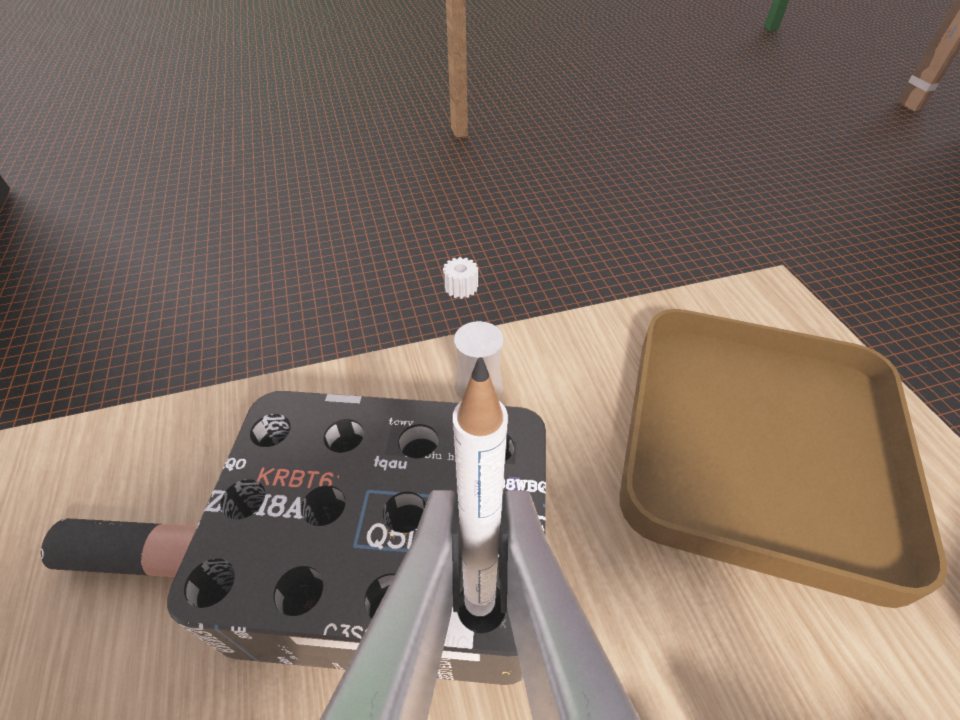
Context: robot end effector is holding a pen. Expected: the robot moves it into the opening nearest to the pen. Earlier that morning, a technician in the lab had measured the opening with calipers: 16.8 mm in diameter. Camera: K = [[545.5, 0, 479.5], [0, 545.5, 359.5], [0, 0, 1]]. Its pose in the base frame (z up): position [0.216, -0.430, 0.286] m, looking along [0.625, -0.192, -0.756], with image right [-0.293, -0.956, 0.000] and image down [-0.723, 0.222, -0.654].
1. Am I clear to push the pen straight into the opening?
Yes. It's lined up and straight, so push it straight in.
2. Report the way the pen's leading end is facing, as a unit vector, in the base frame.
[0.00, 0.00, -1.00]
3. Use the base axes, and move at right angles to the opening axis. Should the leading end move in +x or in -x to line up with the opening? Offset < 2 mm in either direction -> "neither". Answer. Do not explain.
neither
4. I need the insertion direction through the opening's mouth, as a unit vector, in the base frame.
[0.00, 0.00, -1.00]
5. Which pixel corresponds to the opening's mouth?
(481, 606)
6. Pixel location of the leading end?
(479, 600)
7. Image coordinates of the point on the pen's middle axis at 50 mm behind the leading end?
(479, 540)
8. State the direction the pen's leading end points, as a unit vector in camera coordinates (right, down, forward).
[0.00, 0.65, 0.76]
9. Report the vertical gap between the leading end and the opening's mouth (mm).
3.6 mm
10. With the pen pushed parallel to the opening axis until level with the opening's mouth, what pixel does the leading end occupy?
(479, 604)
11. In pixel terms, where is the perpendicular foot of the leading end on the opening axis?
(481, 603)
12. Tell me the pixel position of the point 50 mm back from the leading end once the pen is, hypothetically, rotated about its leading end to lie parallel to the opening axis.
(479, 540)
